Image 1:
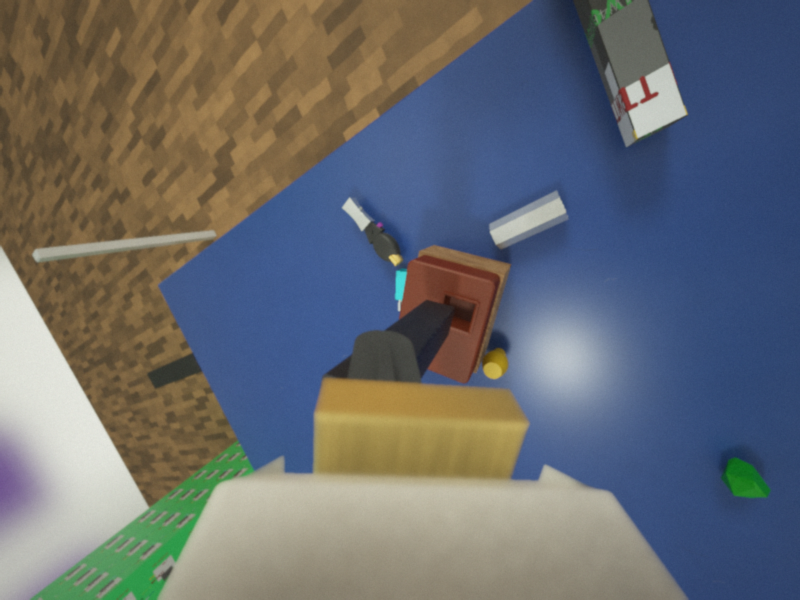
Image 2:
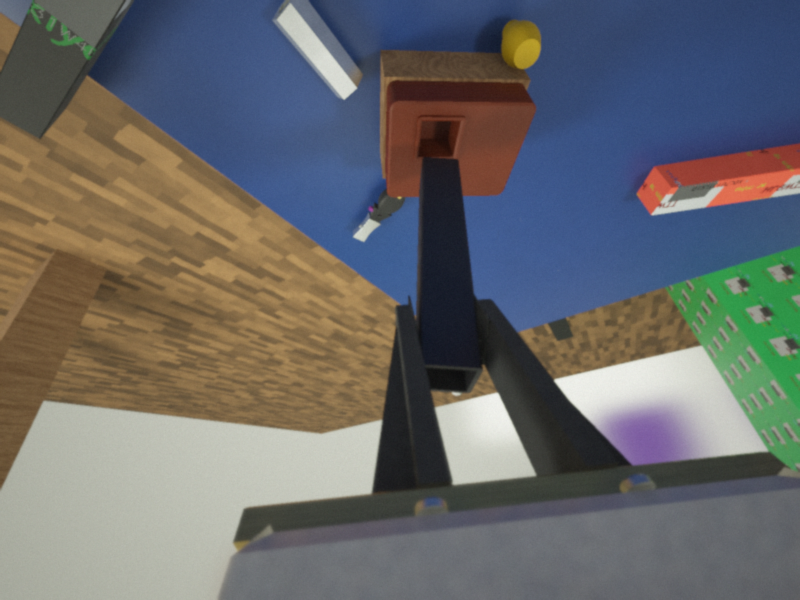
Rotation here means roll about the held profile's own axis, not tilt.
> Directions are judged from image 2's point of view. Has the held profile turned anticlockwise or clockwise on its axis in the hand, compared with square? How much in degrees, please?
2° clockwise

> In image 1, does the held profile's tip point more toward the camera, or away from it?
Away

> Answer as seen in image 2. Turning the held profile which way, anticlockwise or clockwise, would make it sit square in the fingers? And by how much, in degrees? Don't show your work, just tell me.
2° anticlockwise
